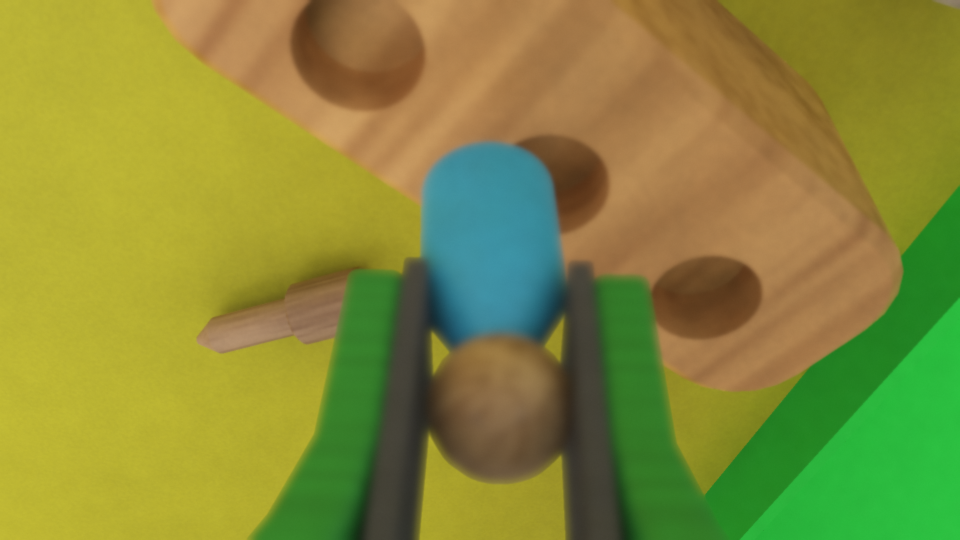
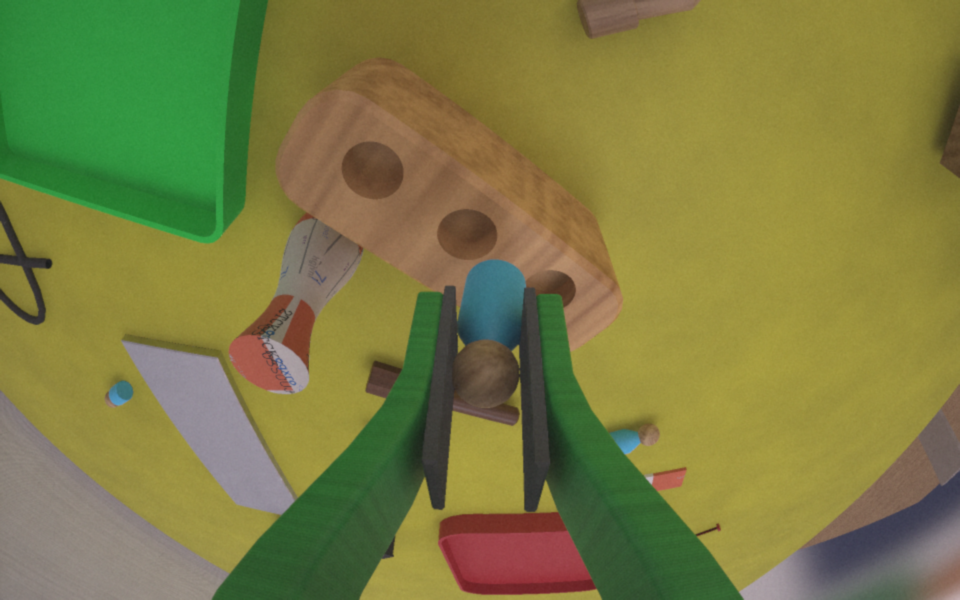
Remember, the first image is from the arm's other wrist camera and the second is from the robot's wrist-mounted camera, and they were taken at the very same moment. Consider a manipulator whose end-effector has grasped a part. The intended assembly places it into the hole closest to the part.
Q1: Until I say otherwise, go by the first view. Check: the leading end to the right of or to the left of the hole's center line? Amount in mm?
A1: 6.1 mm left
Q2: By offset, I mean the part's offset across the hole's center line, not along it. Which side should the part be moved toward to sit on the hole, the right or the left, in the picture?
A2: right
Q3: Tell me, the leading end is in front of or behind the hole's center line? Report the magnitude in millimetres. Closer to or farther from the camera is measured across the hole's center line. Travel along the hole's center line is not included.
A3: 5.9 mm in front
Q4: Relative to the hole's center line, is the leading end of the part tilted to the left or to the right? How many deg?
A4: 3° left
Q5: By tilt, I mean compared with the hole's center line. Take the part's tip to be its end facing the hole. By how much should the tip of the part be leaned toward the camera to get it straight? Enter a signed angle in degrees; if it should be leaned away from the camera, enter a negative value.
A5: -4°
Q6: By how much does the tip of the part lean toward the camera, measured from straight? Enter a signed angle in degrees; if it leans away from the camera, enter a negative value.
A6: 4°
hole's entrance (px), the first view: (548, 187)
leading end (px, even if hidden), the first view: (487, 192)
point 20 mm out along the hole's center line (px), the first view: (554, 315)
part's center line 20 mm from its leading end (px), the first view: (497, 352)
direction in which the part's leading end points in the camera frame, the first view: [-0.04, -0.69, 0.73]
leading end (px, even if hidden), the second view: (495, 283)
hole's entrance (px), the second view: (467, 235)
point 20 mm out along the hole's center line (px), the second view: (461, 296)
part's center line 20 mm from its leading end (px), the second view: (488, 350)
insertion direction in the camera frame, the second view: [0.03, -0.63, 0.77]
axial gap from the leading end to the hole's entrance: 9.2 mm
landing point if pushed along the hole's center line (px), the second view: (495, 257)
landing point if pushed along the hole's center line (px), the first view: (489, 140)
